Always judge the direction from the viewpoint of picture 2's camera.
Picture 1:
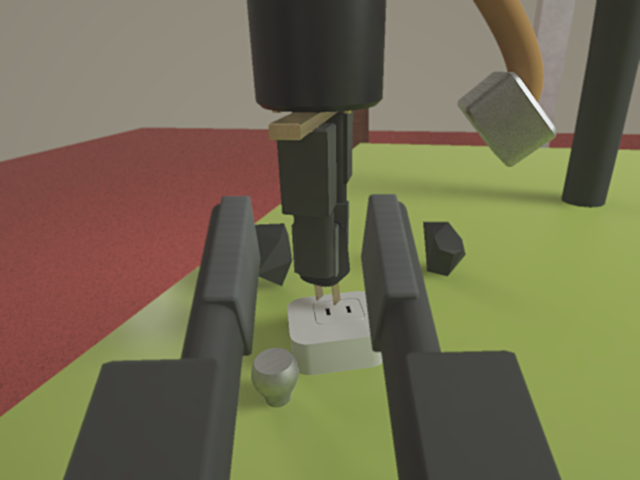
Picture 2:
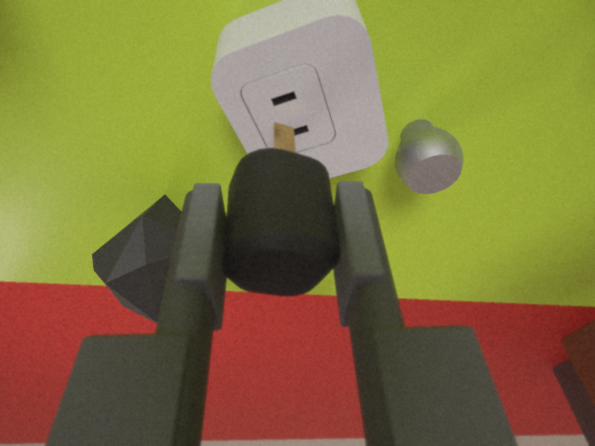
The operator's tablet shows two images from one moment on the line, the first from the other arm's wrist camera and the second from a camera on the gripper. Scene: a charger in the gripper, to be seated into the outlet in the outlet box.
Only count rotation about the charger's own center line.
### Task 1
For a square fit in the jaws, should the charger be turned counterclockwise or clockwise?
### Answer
Counterclockwise

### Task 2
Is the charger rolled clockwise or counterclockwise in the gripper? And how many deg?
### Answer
Clockwise, 21 degrees
